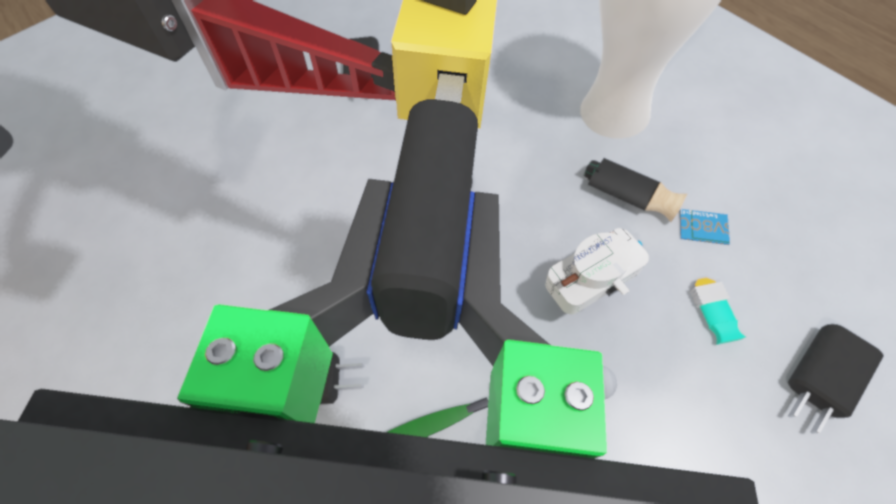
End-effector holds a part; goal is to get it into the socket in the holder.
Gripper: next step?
It's lined up and straight, so slide it straight in.
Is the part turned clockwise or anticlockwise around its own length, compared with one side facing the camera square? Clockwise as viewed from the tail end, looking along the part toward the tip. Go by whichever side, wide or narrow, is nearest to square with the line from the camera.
Anticlockwise
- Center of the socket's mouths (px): [450, 95]
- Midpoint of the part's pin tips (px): [450, 96]
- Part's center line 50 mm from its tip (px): [424, 254]
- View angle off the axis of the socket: 42°
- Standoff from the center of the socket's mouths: 0.1 mm
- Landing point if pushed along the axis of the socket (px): [450, 95]
